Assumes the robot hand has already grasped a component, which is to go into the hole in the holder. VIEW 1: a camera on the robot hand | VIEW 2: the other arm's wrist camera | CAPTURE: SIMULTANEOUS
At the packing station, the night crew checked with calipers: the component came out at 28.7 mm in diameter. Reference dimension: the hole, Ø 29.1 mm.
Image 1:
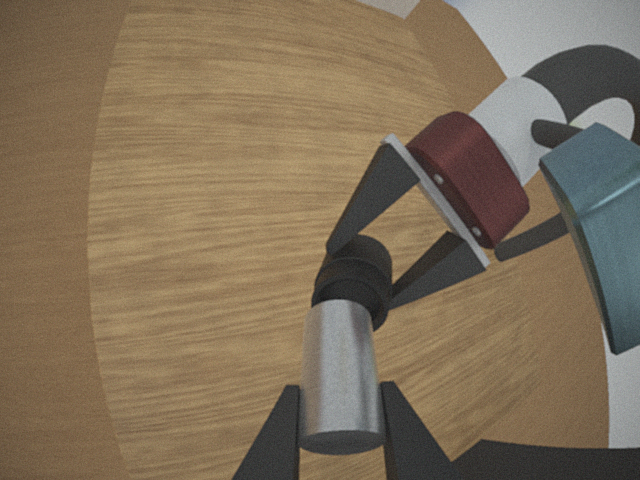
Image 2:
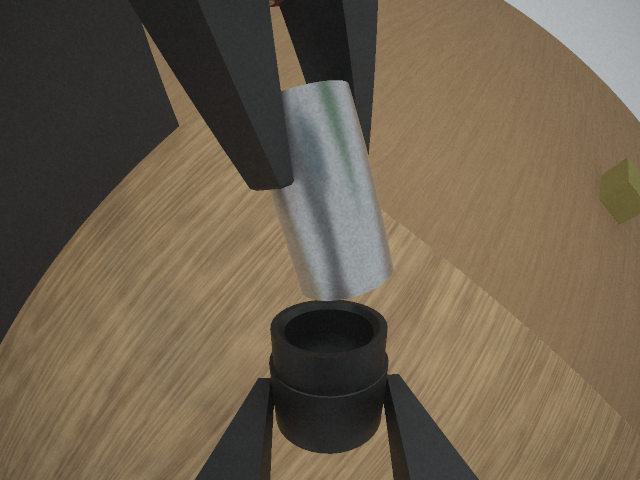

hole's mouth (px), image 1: [349, 308]
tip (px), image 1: [337, 323]
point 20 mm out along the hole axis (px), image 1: [343, 336]
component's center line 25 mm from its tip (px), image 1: [339, 373]
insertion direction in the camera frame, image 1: [0.21, -0.42, 0.88]
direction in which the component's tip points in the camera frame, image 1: [0.01, -0.57, 0.82]
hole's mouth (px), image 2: [329, 323]
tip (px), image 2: [346, 276]
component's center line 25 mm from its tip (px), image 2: [325, 196]
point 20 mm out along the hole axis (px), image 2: [328, 265]
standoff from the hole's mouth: 17 mm
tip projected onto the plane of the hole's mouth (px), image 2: [345, 324]
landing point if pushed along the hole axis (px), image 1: [343, 300]
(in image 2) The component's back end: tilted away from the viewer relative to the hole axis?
no
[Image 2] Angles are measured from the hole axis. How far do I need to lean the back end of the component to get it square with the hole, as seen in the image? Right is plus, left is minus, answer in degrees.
14°
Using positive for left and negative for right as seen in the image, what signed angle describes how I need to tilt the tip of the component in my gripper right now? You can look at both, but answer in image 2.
14°
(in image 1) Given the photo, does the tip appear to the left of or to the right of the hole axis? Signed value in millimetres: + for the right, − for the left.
-4
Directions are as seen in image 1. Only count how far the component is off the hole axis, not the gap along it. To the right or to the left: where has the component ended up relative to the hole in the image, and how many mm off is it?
To the left, 4 mm
